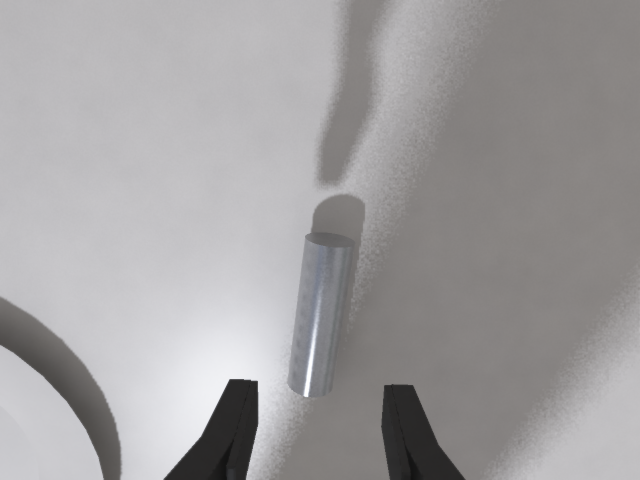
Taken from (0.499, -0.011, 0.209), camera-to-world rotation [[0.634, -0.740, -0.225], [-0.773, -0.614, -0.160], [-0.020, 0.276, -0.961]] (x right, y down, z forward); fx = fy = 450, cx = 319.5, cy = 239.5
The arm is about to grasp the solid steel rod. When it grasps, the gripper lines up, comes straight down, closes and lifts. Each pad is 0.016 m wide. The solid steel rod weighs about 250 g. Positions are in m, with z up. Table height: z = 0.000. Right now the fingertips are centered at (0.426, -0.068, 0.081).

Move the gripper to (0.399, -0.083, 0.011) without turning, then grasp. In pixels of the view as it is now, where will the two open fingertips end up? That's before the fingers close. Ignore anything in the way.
(272, 367) and (354, 370)

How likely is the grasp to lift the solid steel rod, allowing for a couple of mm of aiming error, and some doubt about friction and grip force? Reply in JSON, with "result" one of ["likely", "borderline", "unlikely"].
{"result": "borderline"}
